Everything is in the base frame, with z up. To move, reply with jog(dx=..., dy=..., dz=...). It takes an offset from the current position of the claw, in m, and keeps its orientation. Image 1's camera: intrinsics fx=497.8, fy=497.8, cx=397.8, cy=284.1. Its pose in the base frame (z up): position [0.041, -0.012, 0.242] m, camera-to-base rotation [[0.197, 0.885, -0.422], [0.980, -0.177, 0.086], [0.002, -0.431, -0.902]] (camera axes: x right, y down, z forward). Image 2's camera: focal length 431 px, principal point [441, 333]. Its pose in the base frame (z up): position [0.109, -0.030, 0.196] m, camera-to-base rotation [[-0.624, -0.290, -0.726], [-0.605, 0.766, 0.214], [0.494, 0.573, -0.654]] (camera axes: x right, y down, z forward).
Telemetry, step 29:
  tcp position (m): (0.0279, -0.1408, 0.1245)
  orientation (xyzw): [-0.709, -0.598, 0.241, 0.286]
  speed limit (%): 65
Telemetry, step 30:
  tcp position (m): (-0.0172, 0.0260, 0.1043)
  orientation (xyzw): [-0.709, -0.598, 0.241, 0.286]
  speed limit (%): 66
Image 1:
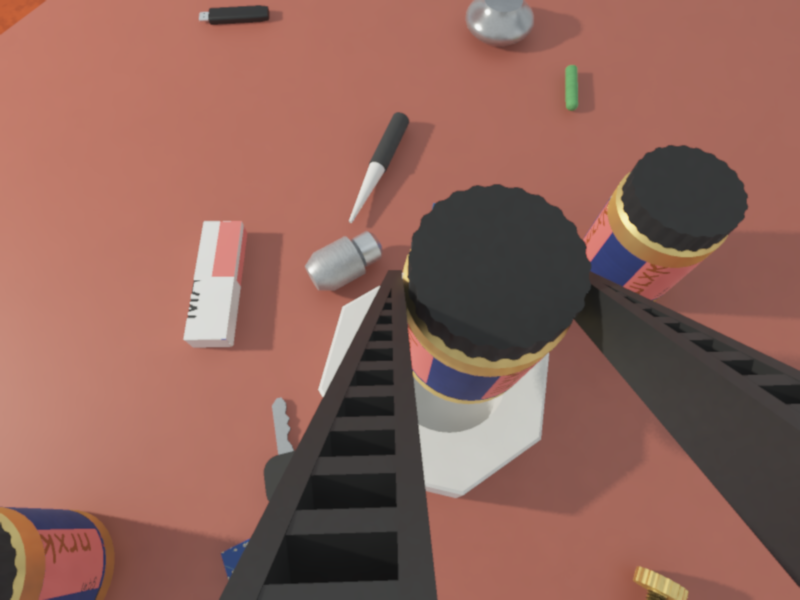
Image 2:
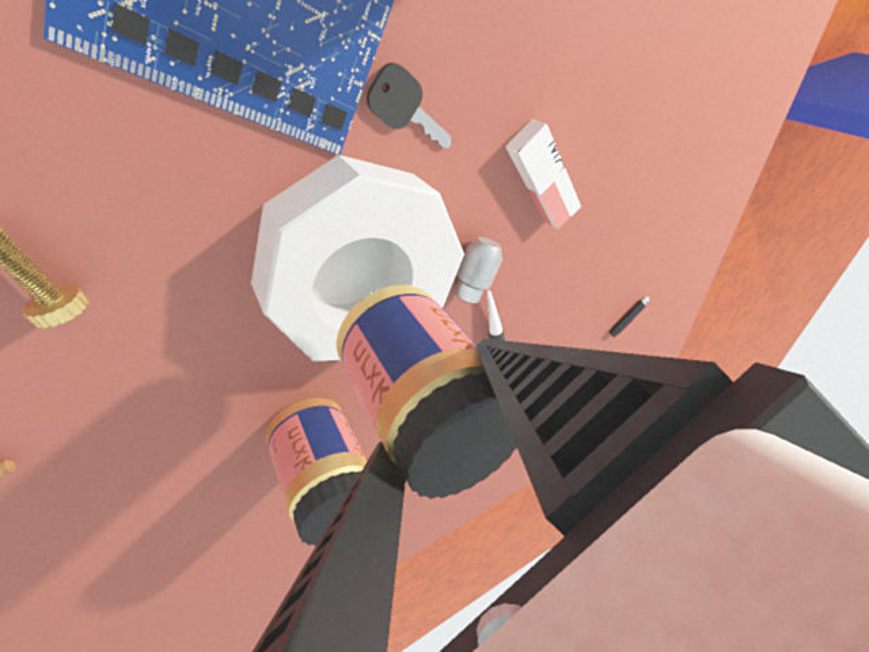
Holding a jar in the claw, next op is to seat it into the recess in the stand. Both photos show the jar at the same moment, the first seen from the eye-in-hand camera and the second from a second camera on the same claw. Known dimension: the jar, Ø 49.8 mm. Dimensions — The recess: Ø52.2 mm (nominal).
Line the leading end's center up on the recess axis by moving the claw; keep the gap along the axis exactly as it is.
jog(dx=0.0034, dy=-0.0052, dz=0.0000)
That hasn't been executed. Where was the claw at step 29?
(0.0279, -0.1408, 0.1245)
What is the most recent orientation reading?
[-0.709, -0.598, 0.241, 0.286]
